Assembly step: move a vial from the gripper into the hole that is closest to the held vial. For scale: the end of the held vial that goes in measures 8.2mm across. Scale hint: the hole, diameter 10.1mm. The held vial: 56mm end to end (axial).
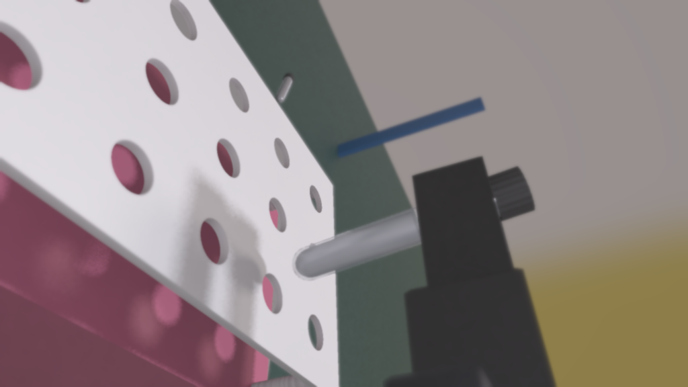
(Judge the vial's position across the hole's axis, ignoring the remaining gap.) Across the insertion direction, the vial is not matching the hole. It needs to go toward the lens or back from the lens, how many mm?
Back from the lens, 1 mm.
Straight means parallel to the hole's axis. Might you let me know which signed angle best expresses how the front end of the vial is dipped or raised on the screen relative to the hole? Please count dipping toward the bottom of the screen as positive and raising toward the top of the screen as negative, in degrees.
+4°
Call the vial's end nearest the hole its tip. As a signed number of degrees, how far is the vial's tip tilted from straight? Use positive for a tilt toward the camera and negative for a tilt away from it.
+4°
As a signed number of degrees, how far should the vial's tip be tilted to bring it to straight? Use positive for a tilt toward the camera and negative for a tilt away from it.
-4°
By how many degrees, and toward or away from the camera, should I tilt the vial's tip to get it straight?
4 degrees, away from the camera.
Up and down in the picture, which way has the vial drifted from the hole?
Up
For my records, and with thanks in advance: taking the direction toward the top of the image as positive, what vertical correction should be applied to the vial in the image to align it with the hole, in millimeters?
-4 mm
